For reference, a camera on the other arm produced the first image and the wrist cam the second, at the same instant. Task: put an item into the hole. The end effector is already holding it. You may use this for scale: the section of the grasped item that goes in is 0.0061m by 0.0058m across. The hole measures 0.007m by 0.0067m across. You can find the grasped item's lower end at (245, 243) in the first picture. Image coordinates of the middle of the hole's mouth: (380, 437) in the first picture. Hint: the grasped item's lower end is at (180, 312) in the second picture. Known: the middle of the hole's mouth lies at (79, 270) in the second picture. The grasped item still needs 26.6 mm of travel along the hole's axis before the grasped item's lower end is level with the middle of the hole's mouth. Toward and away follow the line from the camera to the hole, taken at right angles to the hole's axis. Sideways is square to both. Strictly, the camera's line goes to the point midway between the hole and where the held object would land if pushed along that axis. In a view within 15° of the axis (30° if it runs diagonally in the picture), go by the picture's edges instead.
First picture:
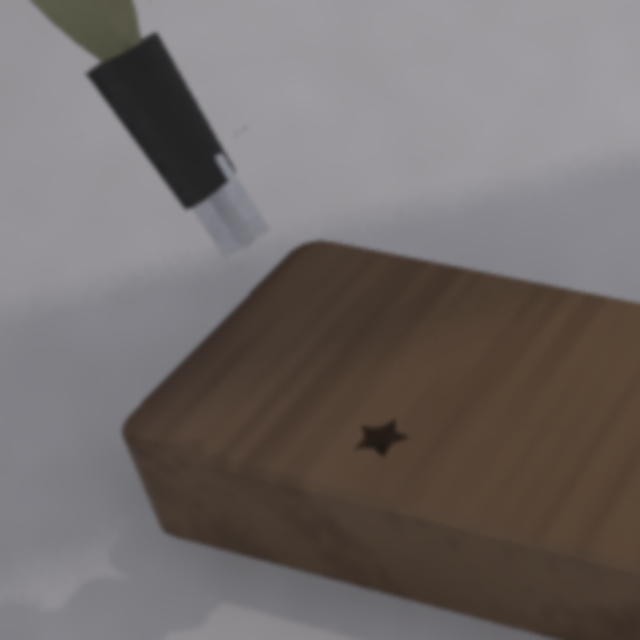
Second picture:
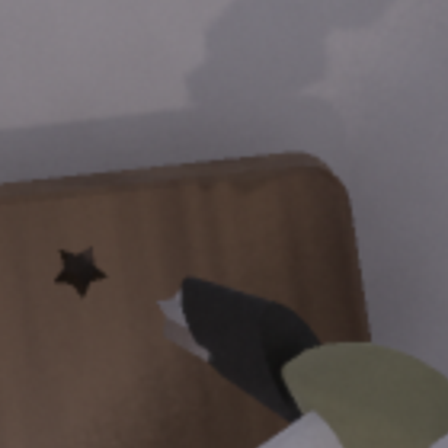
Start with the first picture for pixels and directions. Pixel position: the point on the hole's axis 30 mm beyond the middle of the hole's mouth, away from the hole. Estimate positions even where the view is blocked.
(329, 241)

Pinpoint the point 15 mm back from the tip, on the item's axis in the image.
(171, 128)

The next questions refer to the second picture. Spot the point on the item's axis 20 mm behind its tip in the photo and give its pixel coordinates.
(279, 363)

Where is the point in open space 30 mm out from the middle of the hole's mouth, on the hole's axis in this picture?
(61, 322)

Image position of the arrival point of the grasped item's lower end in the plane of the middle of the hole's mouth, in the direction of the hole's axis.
(179, 267)

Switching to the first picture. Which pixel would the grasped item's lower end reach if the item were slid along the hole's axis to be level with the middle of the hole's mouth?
(297, 413)

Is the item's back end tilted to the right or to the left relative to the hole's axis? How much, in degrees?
16° left

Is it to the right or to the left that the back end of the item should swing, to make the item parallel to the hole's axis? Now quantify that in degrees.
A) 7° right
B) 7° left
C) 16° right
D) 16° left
C

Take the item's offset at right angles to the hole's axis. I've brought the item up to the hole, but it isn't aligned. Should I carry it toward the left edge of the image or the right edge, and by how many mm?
The right edge, 8.8 mm

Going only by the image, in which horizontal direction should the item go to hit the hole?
Rightward

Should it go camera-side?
Yes.

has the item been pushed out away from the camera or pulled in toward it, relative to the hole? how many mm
pushed out away from the camera, 8.8 mm

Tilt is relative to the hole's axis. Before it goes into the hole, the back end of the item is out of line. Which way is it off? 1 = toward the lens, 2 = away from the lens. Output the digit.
2

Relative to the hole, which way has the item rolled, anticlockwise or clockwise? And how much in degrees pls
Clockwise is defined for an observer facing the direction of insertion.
21° anticlockwise

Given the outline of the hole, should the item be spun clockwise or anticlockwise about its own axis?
clockwise

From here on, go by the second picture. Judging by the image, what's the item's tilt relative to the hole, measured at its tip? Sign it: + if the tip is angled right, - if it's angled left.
-27°

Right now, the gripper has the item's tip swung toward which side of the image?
Left

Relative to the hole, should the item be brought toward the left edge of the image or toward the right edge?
It should be brought toward the left edge.

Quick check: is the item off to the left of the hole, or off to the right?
It's off to the right.
